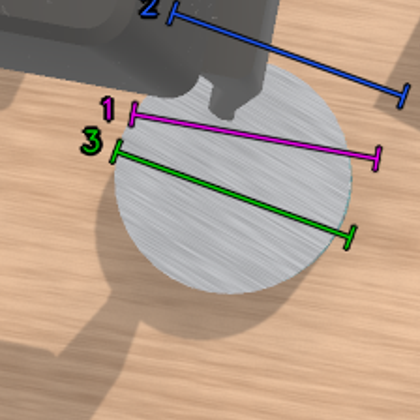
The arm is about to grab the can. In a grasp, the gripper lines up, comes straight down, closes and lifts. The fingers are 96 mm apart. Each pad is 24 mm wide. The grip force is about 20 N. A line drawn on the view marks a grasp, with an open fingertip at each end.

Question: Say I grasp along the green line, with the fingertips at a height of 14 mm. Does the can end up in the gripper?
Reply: Yes
